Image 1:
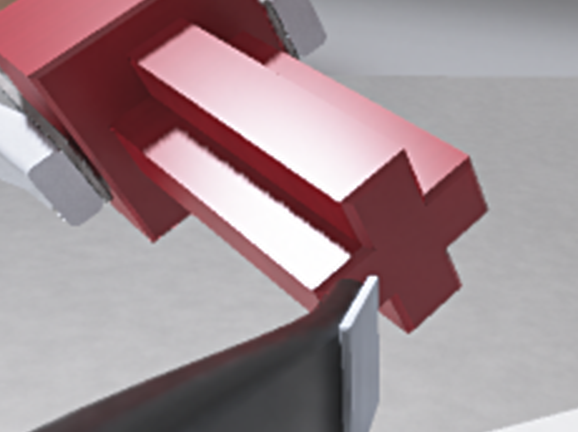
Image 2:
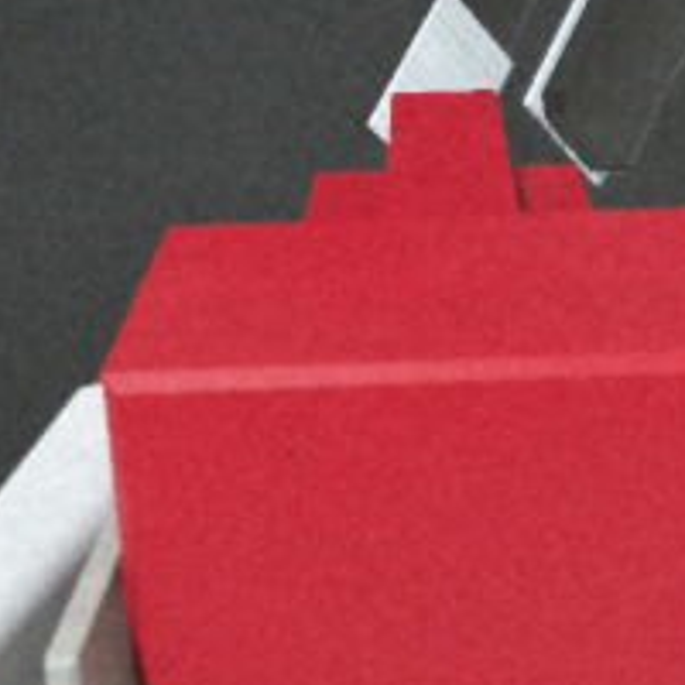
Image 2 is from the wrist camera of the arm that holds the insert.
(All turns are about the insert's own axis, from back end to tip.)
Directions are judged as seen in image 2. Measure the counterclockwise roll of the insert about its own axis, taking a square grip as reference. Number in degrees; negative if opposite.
1.6
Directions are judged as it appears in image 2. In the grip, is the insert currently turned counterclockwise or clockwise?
Counterclockwise
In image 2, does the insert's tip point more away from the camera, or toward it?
Away
